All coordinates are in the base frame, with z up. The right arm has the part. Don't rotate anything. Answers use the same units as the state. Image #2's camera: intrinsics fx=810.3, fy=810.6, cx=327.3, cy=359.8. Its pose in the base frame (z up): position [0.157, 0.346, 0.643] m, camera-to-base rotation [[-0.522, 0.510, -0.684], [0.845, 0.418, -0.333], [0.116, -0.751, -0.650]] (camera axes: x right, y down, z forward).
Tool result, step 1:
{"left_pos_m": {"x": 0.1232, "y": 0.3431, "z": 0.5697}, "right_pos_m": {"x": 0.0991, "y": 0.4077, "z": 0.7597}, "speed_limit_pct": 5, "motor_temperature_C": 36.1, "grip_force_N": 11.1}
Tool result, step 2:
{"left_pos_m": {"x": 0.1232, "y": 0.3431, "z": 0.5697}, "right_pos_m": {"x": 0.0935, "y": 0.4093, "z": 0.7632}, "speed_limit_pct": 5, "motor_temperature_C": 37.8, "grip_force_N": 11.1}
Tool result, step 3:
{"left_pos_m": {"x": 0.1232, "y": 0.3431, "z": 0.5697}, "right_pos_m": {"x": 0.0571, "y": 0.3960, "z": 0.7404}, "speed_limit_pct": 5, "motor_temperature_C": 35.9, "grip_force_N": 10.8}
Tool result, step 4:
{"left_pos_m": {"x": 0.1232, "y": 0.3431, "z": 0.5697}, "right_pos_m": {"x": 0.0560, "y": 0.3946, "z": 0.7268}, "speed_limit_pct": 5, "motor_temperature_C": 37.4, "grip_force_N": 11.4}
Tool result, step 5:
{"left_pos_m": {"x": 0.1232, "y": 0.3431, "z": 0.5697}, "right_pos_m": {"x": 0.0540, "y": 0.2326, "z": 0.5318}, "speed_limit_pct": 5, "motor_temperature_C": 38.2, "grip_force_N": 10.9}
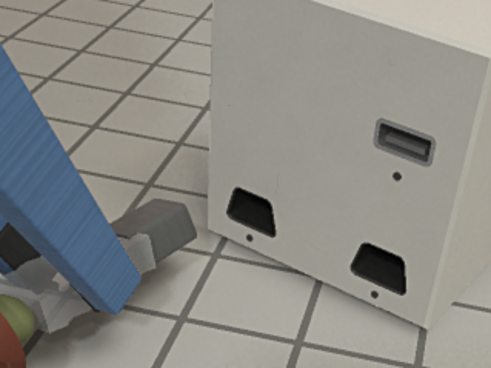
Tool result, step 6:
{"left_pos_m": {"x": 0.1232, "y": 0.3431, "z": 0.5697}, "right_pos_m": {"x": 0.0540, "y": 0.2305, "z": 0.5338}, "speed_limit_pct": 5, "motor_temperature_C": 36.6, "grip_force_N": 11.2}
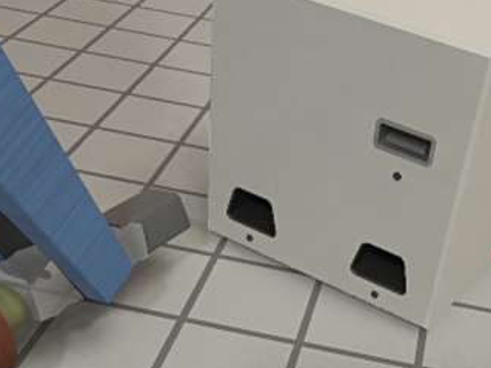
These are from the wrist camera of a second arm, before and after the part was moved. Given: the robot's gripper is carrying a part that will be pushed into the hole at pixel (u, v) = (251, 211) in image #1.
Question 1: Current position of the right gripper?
{"x": 0.0540, "y": 0.2305, "z": 0.5338}

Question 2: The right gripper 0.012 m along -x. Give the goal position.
{"x": 0.0420, "y": 0.2305, "z": 0.5338}

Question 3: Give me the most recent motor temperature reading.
36.6 C
